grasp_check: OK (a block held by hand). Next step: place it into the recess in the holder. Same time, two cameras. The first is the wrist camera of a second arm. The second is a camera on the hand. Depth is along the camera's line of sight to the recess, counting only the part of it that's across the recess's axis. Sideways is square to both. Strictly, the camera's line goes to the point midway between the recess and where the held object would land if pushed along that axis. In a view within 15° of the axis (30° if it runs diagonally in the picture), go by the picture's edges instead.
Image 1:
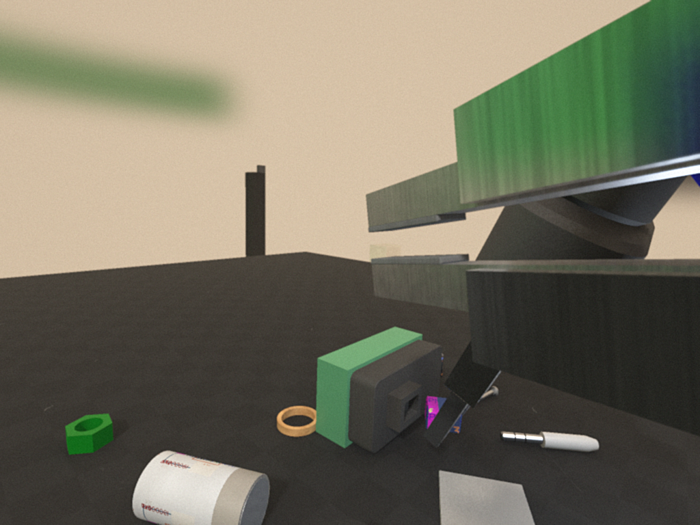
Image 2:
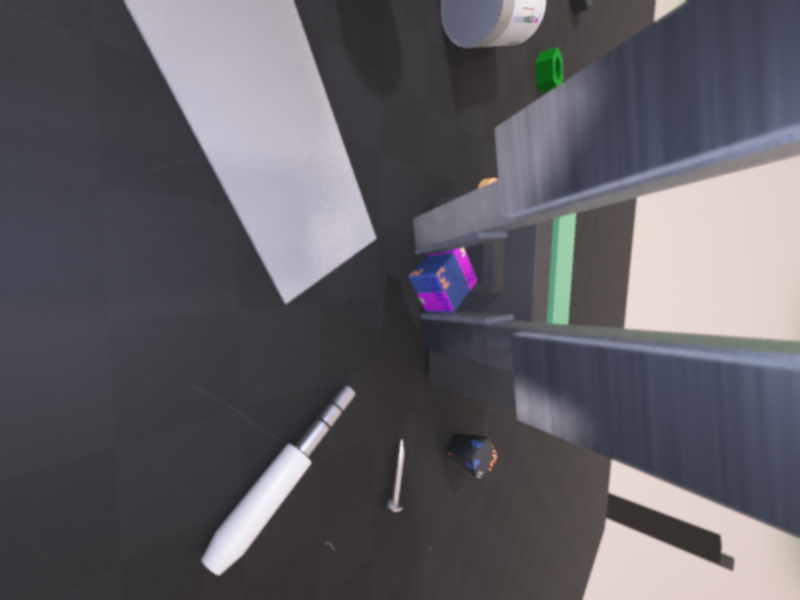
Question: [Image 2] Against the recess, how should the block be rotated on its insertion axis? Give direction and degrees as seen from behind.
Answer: Clockwise 8°
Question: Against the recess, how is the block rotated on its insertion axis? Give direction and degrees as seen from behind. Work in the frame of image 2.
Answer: Anticlockwise 8°
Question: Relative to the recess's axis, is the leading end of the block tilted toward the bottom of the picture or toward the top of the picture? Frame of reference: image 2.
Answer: Up
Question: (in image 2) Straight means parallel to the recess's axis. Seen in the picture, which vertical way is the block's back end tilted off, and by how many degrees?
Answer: Down, 32°
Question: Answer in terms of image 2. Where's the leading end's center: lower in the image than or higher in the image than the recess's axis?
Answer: Lower
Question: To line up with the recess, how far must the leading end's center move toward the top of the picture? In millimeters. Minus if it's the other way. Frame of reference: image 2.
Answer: +1.5
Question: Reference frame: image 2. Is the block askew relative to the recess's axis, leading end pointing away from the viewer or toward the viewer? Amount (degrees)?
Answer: 1 degree toward
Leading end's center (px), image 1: (426, 412)
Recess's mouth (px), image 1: (411, 408)
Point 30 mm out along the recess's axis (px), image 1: (450, 424)
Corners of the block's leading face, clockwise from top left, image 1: (426, 397), (427, 412), (426, 428), (424, 412)
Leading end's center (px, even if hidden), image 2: (456, 263)
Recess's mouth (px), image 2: (467, 259)
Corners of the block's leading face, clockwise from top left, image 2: (437, 248), (462, 244), (476, 278), (451, 280)
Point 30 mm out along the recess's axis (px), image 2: (429, 259)
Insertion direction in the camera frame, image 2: [0.63, -0.09, 0.77]
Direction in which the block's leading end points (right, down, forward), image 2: [0.54, -0.61, 0.58]
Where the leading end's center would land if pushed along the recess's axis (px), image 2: (469, 263)
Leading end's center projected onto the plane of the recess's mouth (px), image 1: (412, 406)
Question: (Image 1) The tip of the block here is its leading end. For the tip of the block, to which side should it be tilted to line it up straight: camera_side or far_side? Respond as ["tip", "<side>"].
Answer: ["tip", "far_side"]
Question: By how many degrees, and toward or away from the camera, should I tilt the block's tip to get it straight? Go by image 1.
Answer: 28 degrees, away from the camera.
